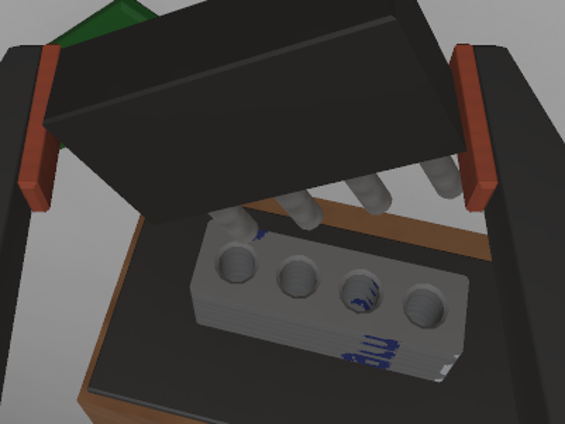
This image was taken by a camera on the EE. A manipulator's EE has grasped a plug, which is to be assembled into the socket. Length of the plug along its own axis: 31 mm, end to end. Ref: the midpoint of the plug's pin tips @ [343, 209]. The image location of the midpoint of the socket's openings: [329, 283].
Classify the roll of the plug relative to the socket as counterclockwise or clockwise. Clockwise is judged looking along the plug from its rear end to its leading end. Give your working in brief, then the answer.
Across its leading end, its midline runs from [235, 233] to [463, 182]
Matched to the socket, that would run from [239, 209] to [464, 209]
So it's rolled about 13° counterclockwise
Answer: Counterclockwise
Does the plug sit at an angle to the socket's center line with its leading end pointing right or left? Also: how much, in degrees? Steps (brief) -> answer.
Leading end at [343, 209]
30 mm back along its center line: [214, 43]
If it were straight, that would be at [374, 54]
The difference has a component of 161.8 px left
At about 11.89 px/mm, that's 161.8 / 11.89 = 13.6 mm
Its rear end leans asin(13.6 / 30) = 27° that way, so its leading end points right
Answer: 27 deg right
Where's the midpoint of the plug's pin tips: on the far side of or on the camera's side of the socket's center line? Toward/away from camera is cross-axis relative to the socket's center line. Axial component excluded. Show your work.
Leading end at [343, 209], socket at [329, 283]
Gap along the axis ≈ 17.8 mm
Pushed straight in, it lands at [332, 268]
Its miss has a component of 15.3 px away from the camera
Scale that way ≈ 7.7 px/mm
Offset = 15.3 / 7.7 = 2.0 mm
Answer: Far side
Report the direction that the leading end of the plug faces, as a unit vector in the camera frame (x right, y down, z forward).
[0.44, 0.62, 0.65]
